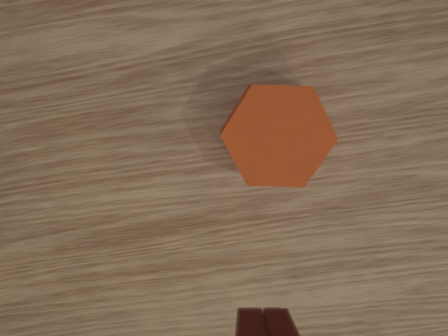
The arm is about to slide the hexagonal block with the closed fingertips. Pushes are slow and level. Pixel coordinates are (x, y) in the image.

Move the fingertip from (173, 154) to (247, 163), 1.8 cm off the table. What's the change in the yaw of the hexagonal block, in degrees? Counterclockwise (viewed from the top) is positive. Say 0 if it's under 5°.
15
